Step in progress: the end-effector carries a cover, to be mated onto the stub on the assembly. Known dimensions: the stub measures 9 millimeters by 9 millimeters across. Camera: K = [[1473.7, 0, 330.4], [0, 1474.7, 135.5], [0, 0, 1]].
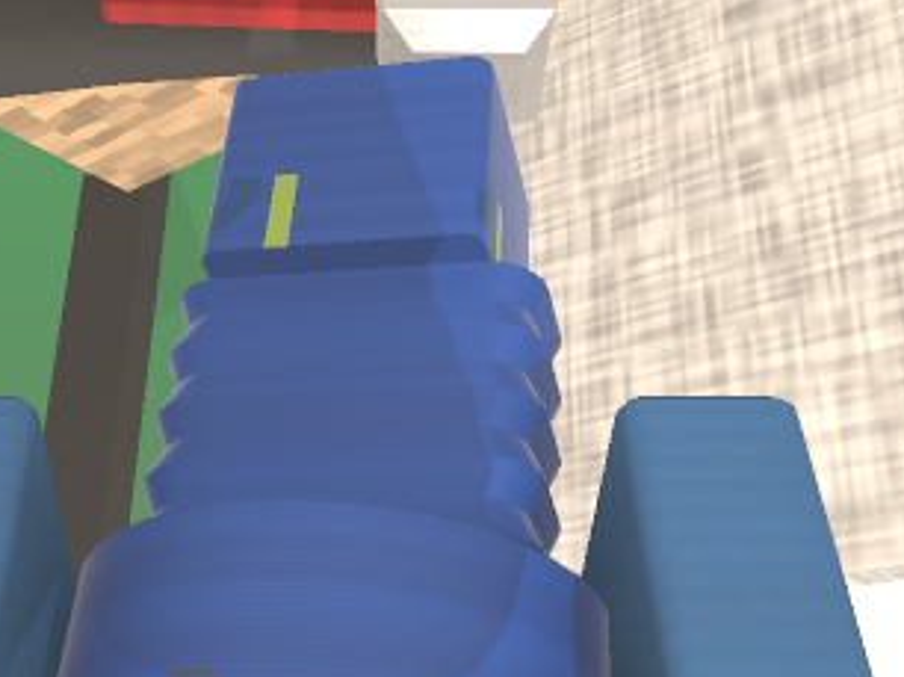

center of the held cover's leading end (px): (387, 148)
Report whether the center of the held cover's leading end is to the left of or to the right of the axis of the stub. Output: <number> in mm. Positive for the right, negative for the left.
-4.2
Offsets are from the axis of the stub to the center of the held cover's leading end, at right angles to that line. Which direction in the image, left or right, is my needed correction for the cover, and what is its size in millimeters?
Right, 4.2 mm
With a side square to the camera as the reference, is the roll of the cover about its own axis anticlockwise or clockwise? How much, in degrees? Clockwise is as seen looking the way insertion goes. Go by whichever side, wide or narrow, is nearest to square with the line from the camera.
anticlockwise, 16.6°
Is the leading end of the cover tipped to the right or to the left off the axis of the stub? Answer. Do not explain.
right
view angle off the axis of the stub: 48.3°
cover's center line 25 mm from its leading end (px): (340, 614)
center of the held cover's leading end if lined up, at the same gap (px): (469, 148)
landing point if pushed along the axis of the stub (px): (385, 89)
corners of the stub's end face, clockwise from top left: (412, 51), (525, 51), (514, 124), (408, 124)
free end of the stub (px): (465, 88)
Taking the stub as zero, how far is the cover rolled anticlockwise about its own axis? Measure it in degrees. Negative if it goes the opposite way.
14.6
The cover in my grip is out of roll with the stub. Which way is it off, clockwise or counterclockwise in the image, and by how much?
Counterclockwise, by 14.6°.
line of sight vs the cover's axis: 50.4°
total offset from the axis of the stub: 4.3 mm
